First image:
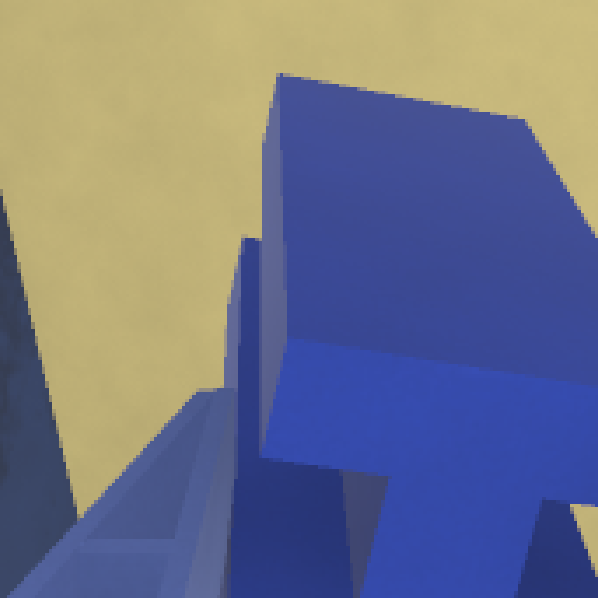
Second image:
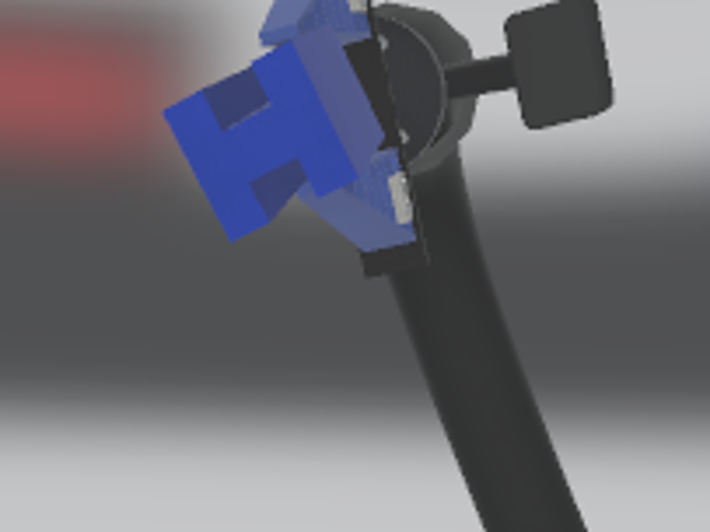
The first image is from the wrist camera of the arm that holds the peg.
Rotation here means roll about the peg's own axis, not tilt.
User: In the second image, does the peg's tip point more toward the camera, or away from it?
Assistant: Toward
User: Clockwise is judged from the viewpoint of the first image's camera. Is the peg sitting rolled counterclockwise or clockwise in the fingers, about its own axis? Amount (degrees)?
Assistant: 13° clockwise
